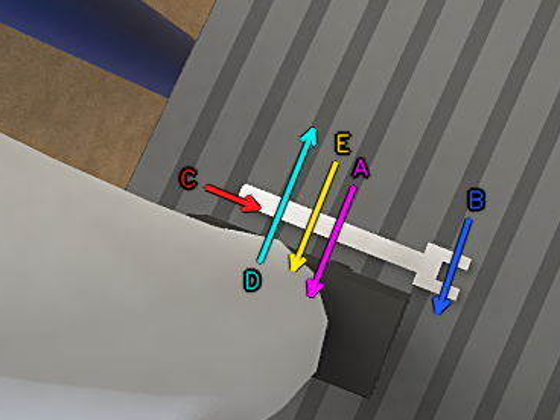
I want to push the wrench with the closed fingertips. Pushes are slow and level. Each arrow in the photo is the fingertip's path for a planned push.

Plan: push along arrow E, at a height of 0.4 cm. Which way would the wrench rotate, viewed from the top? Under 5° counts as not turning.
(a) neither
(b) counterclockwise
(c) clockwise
b

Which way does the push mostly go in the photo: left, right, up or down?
down

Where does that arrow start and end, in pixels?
From [335, 163] to [293, 269]
